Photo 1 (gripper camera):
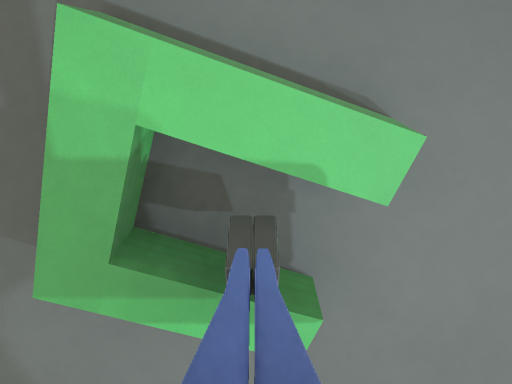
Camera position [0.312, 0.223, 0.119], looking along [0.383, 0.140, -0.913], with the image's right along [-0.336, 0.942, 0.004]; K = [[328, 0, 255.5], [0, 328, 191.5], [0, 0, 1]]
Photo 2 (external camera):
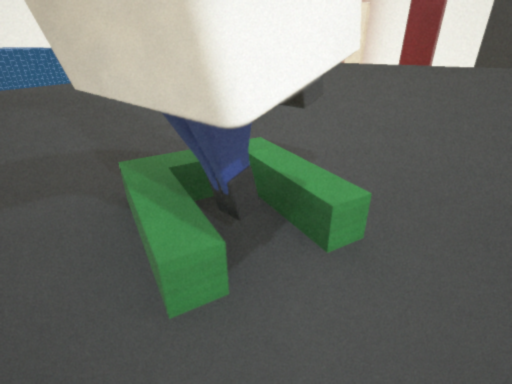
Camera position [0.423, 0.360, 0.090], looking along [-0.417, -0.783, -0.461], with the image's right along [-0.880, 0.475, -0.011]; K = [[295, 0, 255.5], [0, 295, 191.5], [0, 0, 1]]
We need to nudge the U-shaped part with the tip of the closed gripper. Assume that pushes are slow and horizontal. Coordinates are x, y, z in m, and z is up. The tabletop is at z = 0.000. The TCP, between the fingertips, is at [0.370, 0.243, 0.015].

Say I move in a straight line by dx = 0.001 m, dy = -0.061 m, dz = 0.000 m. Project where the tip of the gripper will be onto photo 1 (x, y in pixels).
[82, 178]

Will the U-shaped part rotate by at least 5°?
No.

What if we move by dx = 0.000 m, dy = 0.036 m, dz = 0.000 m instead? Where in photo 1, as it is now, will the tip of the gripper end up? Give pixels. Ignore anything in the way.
[341, 256]

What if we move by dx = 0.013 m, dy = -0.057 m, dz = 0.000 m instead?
[89, 212]
